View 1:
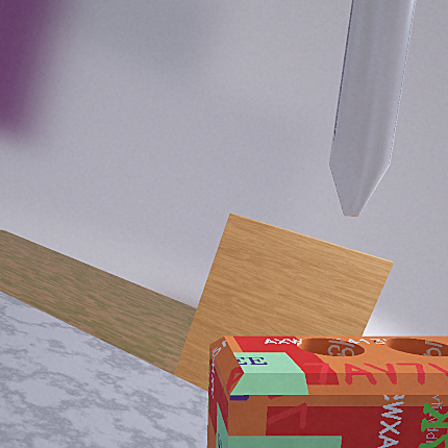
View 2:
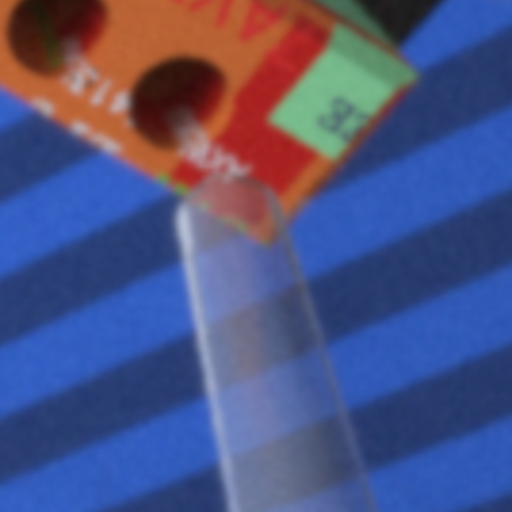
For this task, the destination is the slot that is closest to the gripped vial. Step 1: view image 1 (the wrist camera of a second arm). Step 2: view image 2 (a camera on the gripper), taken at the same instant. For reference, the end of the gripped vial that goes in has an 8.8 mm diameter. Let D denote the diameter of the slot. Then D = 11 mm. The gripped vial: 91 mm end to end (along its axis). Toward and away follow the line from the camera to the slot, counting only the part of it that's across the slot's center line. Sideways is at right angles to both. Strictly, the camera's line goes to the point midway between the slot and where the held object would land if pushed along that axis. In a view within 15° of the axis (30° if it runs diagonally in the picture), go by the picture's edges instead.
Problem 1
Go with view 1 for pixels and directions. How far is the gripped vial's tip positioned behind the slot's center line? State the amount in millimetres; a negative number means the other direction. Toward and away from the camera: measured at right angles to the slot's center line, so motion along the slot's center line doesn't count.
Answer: 0

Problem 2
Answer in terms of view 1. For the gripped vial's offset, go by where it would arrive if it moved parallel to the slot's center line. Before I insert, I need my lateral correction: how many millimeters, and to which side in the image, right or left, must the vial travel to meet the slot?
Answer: 1 mm, left

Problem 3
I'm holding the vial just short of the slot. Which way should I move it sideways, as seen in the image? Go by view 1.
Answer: Left.

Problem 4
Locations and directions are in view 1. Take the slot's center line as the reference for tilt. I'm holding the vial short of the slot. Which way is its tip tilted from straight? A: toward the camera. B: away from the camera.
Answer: A

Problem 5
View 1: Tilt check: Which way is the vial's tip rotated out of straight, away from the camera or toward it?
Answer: The tip is rotated 5° toward the camera.

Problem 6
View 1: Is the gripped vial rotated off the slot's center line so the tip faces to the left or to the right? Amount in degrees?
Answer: left, 3°

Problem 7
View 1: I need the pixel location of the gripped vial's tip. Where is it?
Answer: (351, 215)

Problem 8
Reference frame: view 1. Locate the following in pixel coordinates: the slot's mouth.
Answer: (329, 346)

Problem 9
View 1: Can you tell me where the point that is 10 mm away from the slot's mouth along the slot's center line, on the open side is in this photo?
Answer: (334, 289)

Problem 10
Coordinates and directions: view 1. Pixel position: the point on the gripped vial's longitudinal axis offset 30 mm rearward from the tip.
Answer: (381, 13)

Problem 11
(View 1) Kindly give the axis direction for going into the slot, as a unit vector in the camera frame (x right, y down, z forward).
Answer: [0.00, 0.98, 0.21]

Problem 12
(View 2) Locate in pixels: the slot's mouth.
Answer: (180, 104)

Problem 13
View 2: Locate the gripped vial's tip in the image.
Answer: (220, 181)

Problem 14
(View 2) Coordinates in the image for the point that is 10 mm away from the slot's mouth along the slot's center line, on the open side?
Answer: (200, 142)

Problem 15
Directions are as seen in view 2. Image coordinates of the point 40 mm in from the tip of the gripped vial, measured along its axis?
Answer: (280, 423)

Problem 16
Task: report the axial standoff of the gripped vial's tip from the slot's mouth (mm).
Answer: 22 mm

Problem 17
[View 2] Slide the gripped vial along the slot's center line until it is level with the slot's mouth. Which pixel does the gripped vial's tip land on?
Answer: (174, 92)

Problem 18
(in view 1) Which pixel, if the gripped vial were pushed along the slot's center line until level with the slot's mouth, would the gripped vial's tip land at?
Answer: (339, 347)

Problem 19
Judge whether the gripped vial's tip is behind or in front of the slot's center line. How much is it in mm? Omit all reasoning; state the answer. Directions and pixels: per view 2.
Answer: in front, 2 mm

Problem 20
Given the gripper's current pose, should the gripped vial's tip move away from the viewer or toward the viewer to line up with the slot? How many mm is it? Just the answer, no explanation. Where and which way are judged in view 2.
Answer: away, 2 mm
